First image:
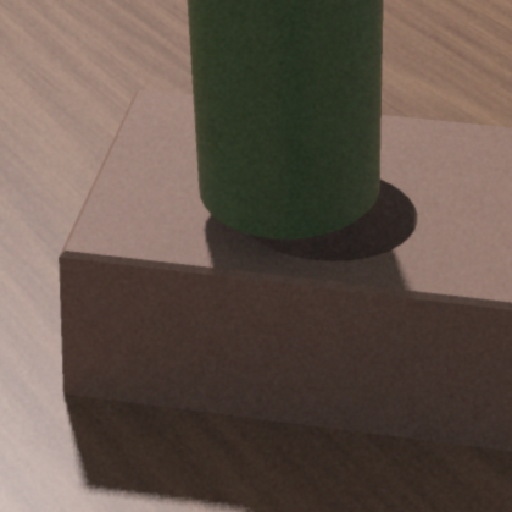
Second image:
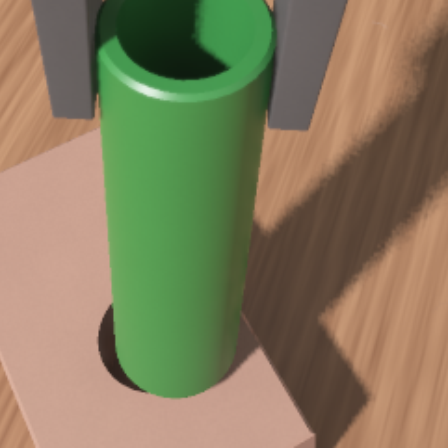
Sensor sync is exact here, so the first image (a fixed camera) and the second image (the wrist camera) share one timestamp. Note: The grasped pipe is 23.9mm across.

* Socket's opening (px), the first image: [326, 212]
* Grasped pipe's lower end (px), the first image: [289, 184]
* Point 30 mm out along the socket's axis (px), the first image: [341, 3]
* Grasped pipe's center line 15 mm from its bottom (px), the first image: [287, 86]
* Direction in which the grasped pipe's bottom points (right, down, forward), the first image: [0.06, 0.76, 0.65]
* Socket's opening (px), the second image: [157, 334]
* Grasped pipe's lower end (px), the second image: [176, 338]
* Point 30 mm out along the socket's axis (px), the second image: [139, 261]
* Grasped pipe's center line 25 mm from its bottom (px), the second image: [178, 277]
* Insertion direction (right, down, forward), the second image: [0.05, 0.67, 0.74]
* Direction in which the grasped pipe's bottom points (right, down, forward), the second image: [-0.06, 0.67, 0.74]
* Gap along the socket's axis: 0.50 cm
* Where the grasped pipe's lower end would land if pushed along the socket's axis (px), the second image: [178, 349]
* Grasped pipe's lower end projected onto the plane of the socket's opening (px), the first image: [287, 216]

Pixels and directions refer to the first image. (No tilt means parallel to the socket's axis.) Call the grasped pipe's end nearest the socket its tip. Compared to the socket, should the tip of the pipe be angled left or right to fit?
Left.

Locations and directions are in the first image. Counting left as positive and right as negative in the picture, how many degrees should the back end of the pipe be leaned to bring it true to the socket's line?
-4°

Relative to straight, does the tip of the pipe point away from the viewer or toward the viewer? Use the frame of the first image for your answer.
away

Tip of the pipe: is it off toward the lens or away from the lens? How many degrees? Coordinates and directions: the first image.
Away from the lens, 5°

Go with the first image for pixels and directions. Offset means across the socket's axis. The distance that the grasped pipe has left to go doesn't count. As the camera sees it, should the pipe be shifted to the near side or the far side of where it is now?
the far side

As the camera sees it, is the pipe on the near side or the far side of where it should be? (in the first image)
the near side
